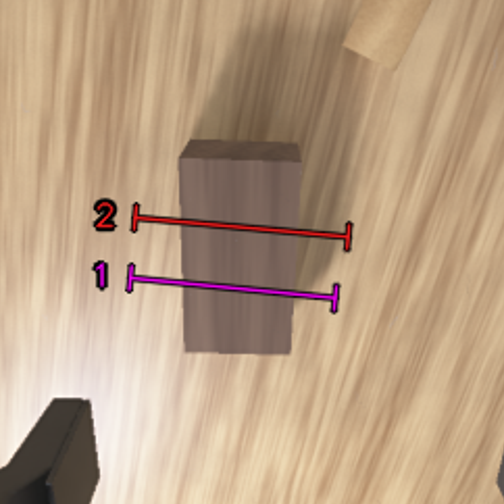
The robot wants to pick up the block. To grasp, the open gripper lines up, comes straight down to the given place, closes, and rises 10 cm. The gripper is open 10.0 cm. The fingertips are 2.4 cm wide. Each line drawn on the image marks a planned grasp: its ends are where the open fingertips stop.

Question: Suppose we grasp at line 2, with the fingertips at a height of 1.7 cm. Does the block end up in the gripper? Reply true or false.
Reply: true
